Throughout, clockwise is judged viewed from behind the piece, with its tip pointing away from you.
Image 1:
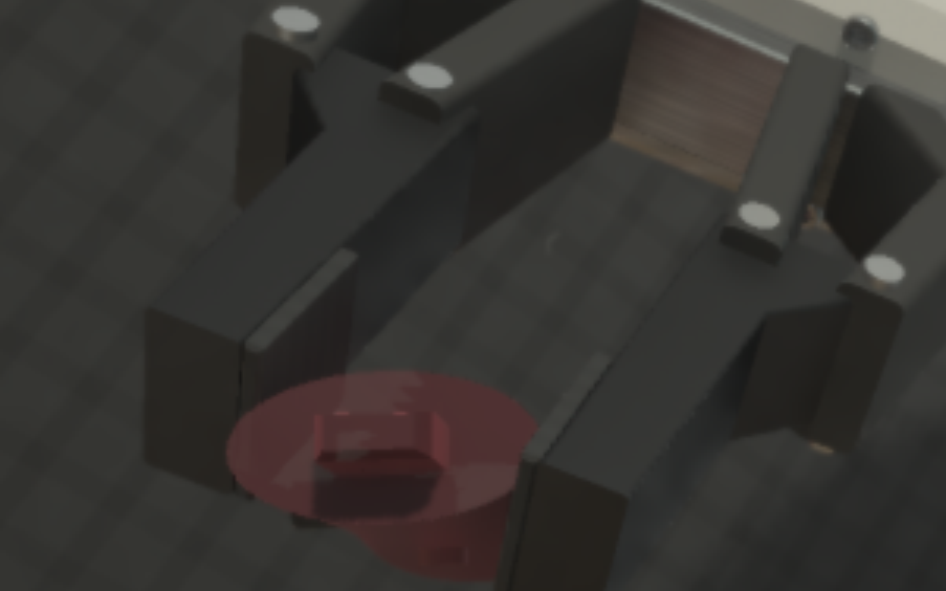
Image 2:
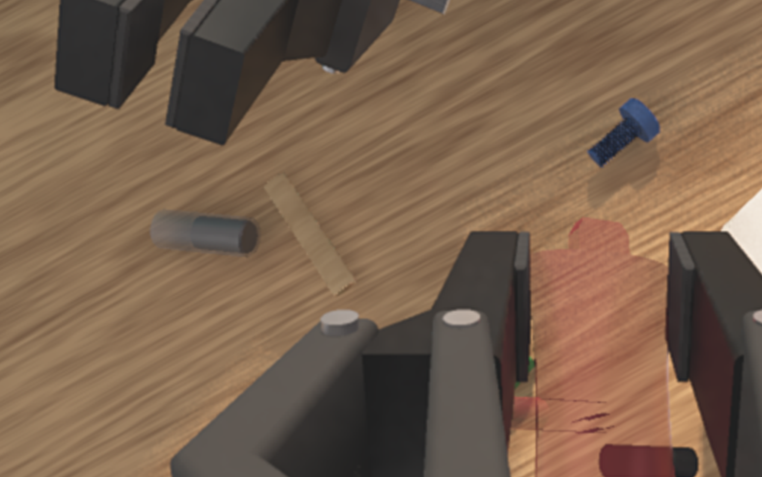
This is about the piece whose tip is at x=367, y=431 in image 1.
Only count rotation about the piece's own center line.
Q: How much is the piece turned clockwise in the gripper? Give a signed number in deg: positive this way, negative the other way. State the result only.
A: 25
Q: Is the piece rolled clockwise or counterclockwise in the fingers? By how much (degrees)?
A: clockwise, 25 degrees
